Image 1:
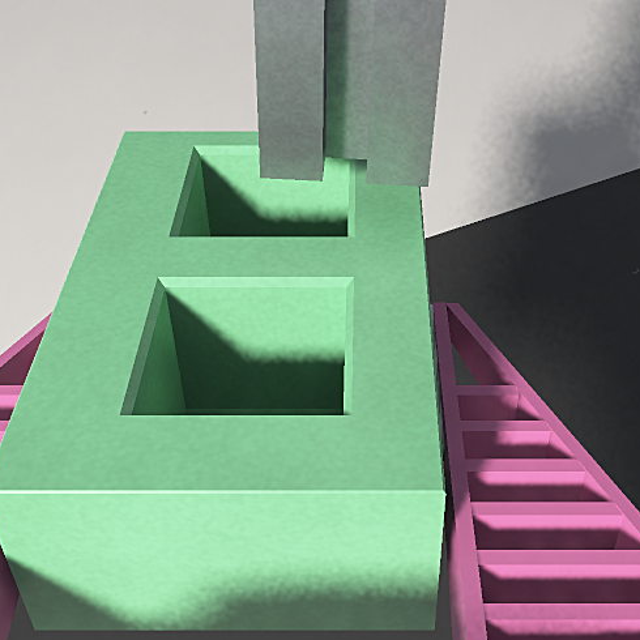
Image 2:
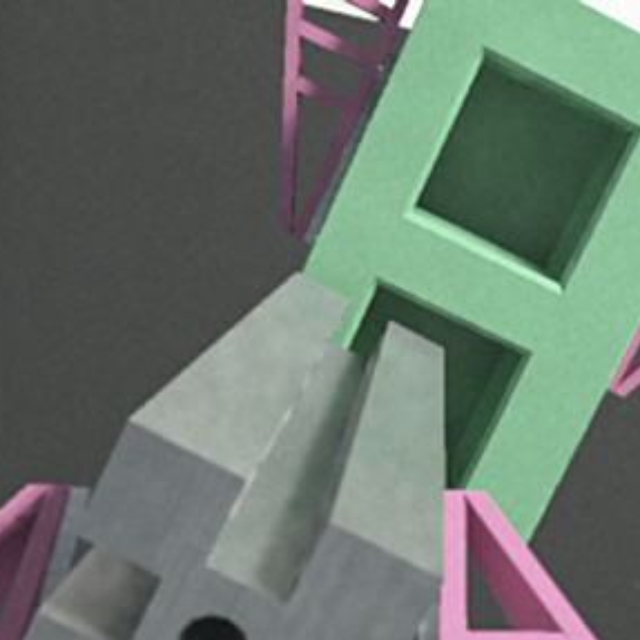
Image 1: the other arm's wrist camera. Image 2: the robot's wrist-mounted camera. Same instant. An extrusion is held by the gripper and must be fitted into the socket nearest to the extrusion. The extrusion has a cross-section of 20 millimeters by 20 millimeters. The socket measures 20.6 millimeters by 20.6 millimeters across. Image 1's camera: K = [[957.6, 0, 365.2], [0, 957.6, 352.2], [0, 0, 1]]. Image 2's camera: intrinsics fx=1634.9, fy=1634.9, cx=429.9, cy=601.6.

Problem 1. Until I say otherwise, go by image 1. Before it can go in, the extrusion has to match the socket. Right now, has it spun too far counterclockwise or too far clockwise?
clockwise
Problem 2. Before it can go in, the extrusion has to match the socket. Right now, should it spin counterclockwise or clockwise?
counterclockwise
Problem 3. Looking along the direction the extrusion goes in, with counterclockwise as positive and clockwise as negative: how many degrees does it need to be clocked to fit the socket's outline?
2°
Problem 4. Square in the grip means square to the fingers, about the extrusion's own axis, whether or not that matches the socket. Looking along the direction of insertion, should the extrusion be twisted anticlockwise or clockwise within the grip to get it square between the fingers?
anticlockwise
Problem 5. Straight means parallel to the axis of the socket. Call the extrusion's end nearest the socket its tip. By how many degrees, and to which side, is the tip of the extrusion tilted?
2° to the left
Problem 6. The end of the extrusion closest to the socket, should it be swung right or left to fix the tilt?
It should be swung right.
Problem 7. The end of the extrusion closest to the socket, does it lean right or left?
It leans left.
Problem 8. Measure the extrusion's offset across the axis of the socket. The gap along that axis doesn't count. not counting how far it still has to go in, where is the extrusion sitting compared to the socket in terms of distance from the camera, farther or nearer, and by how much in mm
farther, 1.6 mm
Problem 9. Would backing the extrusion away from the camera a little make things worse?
Yes
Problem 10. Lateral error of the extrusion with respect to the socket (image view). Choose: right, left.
Right
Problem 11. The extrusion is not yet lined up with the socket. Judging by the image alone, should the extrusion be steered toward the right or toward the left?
Toward the left
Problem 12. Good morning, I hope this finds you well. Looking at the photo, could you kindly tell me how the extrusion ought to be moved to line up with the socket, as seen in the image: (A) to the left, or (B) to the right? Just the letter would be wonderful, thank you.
A
